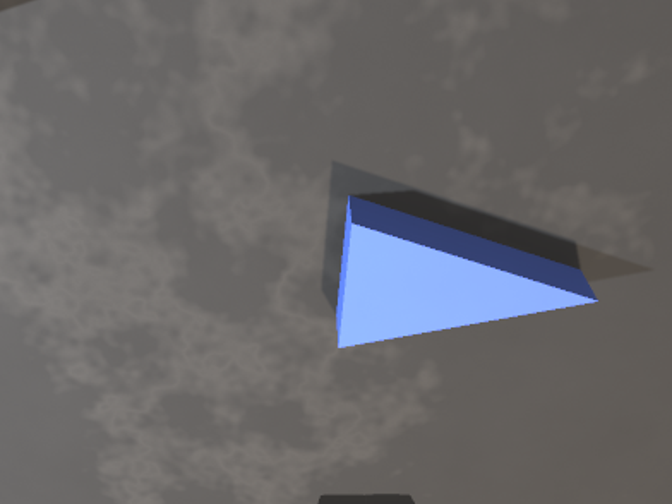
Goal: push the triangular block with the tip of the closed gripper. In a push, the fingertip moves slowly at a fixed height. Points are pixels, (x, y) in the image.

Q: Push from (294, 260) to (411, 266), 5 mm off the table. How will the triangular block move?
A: It slides along with almost no turn.
